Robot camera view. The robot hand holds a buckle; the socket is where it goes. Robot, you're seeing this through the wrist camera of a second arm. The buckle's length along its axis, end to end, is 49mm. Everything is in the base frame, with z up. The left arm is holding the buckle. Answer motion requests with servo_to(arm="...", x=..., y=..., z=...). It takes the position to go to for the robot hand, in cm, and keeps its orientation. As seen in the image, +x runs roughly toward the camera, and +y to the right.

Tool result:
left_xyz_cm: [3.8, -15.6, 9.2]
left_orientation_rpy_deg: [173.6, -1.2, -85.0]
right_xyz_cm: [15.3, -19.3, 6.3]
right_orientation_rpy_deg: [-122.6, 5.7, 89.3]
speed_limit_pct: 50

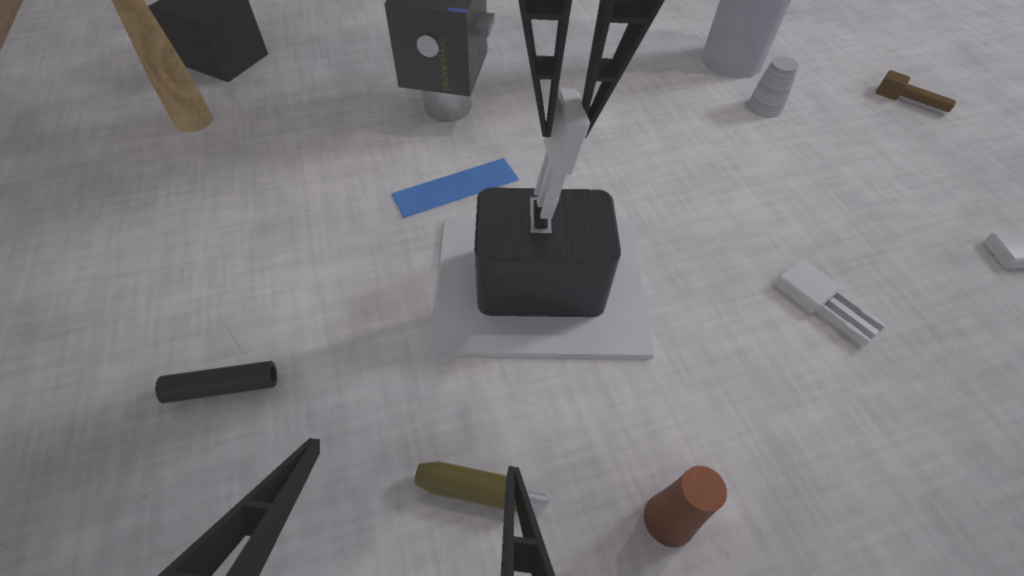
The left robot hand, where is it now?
[3.8, -15.6, 9.2]

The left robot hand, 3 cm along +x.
servo_to(arm="left", x=6.8, y=-15.6, z=9.2)

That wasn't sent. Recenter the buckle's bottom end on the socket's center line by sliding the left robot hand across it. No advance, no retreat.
servo_to(arm="left", x=3.5, y=-15.7, z=9.2)
